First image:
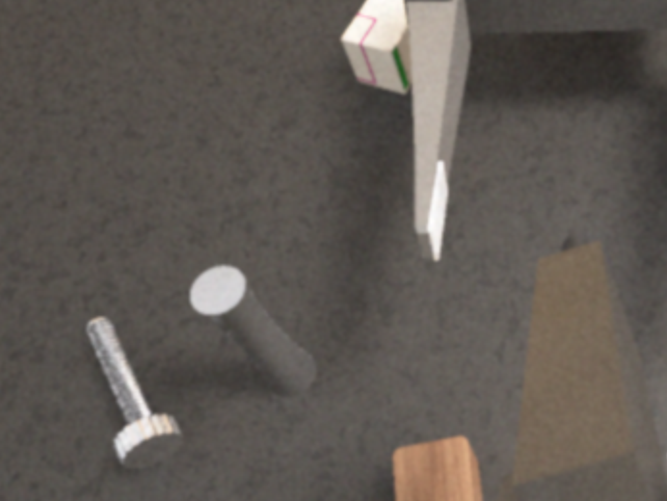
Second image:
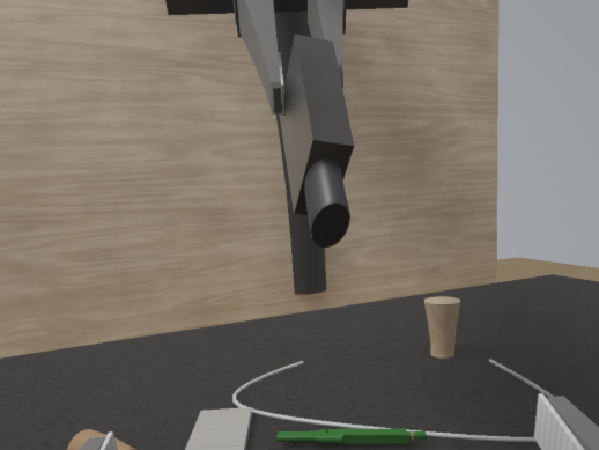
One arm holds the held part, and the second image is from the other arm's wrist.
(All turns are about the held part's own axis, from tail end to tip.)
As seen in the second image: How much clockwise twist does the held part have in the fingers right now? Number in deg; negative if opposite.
13

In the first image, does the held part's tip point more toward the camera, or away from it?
Away

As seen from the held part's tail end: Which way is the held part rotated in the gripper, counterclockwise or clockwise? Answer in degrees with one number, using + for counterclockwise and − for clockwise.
13

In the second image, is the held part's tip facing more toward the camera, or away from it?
Toward
